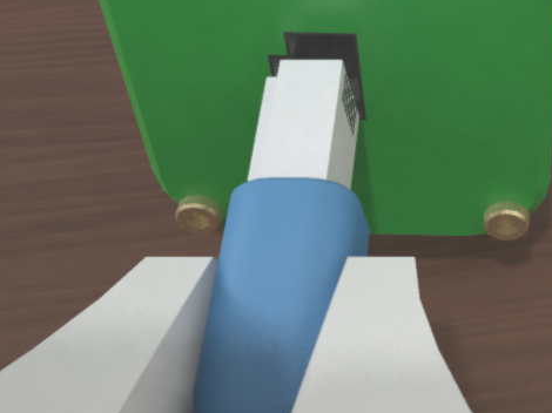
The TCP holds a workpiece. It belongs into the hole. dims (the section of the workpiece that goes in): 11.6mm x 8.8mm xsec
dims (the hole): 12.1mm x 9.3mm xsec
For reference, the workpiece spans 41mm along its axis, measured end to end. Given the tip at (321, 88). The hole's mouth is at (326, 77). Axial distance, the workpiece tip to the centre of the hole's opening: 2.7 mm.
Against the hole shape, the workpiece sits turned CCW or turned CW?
CCW

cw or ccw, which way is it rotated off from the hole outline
ccw

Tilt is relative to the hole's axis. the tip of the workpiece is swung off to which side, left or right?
left

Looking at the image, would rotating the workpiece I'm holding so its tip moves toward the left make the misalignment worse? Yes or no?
Yes

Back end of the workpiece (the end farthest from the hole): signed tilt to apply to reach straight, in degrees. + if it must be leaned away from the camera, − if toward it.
-15°

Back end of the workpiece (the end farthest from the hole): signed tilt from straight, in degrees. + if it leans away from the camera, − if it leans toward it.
15°

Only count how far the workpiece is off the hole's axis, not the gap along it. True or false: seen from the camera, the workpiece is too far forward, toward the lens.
True

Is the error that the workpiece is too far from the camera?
No

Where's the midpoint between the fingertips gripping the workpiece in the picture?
(288, 282)

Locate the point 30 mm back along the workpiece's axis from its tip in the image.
(282, 354)

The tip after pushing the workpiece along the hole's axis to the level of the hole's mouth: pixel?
(325, 72)

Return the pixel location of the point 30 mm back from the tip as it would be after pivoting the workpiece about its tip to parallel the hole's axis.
(263, 310)
